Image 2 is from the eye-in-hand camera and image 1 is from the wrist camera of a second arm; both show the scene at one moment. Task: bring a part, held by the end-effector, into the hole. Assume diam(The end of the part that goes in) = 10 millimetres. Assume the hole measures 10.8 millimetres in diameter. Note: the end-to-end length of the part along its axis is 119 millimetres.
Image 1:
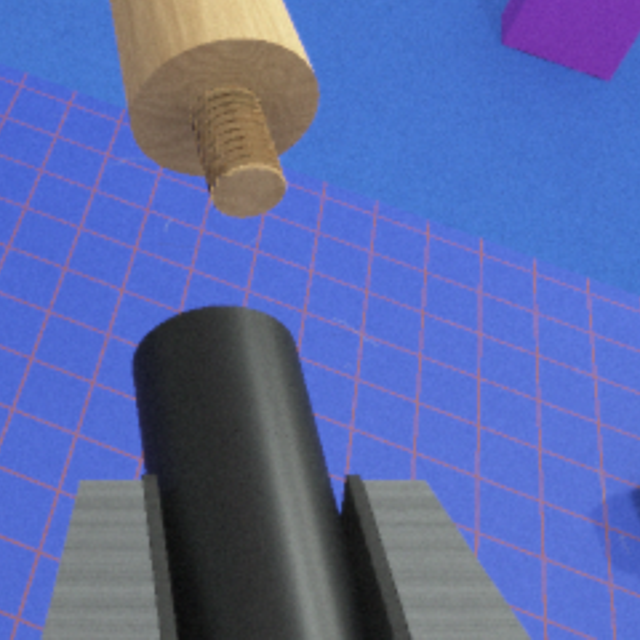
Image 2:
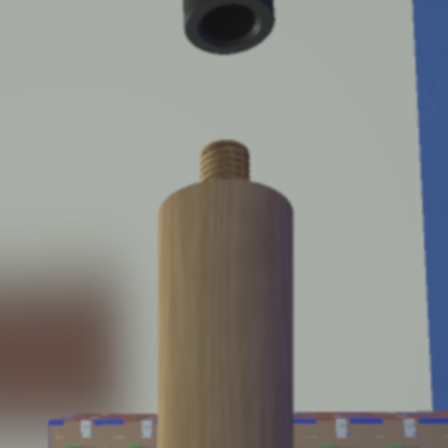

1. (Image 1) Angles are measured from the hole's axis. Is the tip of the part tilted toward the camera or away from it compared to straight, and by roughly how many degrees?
Away from the camera, 4°
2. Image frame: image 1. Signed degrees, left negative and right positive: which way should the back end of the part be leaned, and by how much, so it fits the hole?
+2°
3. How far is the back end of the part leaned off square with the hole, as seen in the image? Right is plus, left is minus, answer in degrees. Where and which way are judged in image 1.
-2°
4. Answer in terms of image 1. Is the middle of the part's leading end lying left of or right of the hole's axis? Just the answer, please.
right
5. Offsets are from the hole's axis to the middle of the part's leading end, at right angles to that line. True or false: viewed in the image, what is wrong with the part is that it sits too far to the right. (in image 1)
True
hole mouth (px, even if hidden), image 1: (213, 358)
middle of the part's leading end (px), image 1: (249, 193)
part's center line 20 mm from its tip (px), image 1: (217, 85)
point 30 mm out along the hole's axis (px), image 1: (177, 170)
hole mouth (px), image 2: (229, 26)
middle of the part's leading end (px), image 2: (224, 153)
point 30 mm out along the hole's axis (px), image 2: (236, 152)
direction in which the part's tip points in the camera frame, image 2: [0.07, -0.89, 0.44]
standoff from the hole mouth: 24.8 mm
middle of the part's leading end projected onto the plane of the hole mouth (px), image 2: (219, 53)
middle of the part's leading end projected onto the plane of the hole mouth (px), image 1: (289, 352)
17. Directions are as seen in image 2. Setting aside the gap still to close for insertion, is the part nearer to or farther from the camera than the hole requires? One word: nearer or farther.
farther
